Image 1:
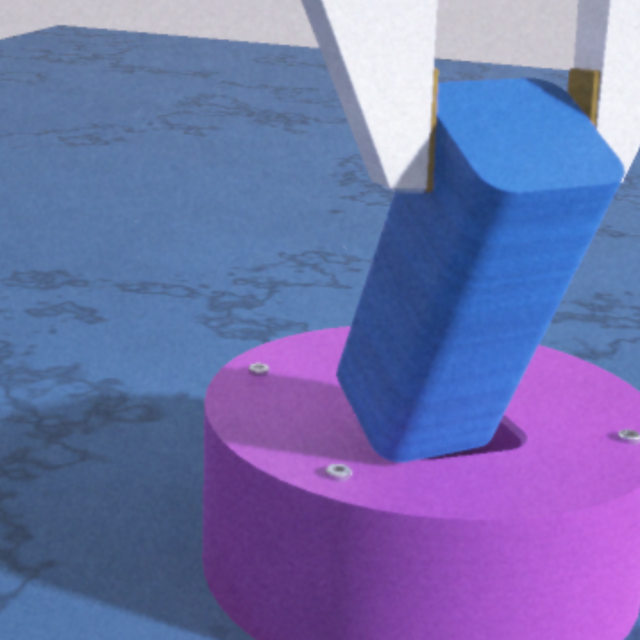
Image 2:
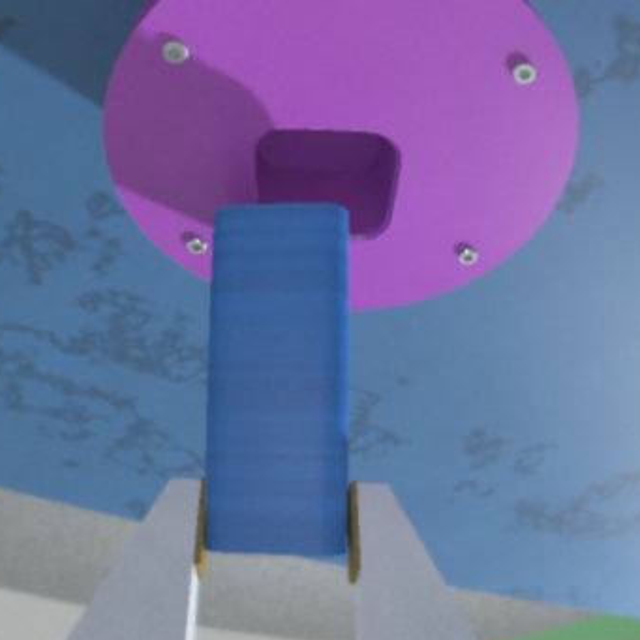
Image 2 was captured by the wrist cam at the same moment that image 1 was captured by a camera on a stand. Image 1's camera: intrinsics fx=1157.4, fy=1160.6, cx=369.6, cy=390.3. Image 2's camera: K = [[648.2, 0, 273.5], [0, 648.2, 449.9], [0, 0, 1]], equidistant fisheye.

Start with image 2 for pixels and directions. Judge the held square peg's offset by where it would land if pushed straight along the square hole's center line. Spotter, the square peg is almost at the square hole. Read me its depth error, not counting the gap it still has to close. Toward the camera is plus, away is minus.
-4.5 mm
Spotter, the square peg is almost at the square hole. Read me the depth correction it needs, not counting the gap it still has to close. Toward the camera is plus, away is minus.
+4.5 mm
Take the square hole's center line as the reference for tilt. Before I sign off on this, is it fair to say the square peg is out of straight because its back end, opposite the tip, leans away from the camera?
Yes
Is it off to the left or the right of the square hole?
left
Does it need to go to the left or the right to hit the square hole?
right
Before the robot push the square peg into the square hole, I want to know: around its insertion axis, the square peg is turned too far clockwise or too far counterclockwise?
Too far counterclockwise
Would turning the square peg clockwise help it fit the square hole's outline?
Yes.
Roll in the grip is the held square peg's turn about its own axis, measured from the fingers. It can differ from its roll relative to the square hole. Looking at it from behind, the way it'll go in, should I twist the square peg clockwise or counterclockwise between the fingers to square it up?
clockwise
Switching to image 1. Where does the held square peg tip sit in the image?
(414, 401)
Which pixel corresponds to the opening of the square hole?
(437, 421)
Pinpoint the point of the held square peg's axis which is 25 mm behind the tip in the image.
(454, 304)
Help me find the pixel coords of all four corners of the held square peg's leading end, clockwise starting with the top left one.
(328, 361), (444, 342), (502, 441), (381, 467)
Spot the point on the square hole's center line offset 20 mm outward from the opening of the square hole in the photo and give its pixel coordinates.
(447, 322)
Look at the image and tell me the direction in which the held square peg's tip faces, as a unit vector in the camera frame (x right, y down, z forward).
[-0.24, 0.65, 0.72]
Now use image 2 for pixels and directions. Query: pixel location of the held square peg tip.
(284, 228)
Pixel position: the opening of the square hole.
(323, 188)
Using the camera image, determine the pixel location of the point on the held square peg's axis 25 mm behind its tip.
(282, 354)
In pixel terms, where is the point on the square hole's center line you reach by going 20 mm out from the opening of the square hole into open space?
(326, 259)
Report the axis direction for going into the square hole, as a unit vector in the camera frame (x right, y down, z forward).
[0.03, -0.88, 0.47]
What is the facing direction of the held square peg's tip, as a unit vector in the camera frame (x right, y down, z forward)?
[0.02, -1.00, 0.02]
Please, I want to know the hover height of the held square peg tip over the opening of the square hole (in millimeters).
7.1
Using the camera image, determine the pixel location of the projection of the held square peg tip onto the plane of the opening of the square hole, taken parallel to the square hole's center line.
(284, 205)
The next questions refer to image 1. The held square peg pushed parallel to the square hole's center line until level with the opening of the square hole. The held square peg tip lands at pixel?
(411, 436)
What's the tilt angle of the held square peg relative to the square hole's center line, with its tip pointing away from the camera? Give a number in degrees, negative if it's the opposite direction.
24
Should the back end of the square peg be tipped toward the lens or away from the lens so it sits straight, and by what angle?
Away from the lens, 24°
